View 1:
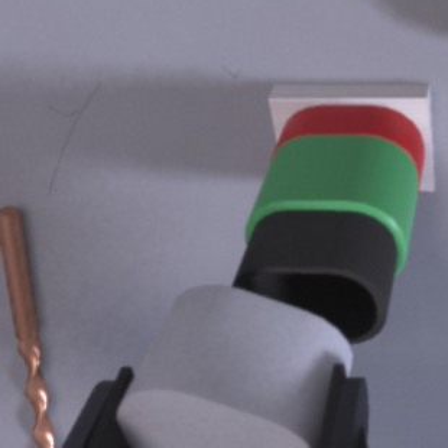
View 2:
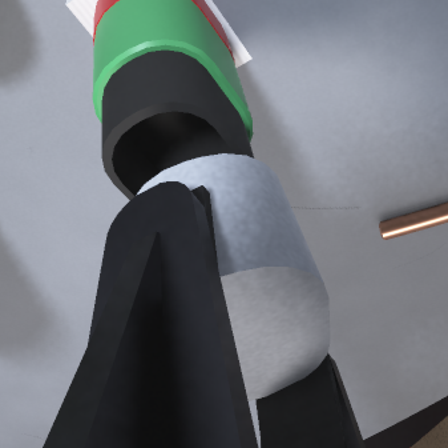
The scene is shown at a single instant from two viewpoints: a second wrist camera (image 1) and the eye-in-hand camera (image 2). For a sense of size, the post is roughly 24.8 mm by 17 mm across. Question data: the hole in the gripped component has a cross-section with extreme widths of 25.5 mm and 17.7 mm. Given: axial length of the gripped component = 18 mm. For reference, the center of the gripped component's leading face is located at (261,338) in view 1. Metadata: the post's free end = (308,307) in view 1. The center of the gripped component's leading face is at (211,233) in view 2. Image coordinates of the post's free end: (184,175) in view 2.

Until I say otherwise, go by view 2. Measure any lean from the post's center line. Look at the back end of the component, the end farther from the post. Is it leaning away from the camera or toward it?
Away
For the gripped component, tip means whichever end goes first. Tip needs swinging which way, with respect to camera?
Away from the camera.
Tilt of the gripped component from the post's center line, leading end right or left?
left
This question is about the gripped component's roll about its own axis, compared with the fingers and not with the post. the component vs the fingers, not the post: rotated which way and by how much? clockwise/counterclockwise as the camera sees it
clockwise, 21°
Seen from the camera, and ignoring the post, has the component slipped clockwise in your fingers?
Yes
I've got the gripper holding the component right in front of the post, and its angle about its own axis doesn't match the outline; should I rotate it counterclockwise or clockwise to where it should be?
Rotate it 21° counterclockwise.
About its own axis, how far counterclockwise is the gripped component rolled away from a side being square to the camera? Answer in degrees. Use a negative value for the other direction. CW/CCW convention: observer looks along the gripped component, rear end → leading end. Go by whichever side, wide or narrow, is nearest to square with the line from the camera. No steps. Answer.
-2
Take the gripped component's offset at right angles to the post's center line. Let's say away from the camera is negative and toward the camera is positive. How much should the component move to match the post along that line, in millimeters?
+5 mm
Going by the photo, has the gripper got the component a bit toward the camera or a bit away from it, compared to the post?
A bit away from the camera, 5 mm.
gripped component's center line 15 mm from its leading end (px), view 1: (226,425)
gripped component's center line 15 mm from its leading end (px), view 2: (239,324)
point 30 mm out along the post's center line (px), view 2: (211,358)
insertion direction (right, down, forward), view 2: [-0.07, -0.56, 0.83]
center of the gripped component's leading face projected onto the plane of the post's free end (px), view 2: (205,201)
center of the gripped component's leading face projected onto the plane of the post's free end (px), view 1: (272,306)
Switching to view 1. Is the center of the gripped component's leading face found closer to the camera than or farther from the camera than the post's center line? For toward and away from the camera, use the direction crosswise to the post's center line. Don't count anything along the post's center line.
farther
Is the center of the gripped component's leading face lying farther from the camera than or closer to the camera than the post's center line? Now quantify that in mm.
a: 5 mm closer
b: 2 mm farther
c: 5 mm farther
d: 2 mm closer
b
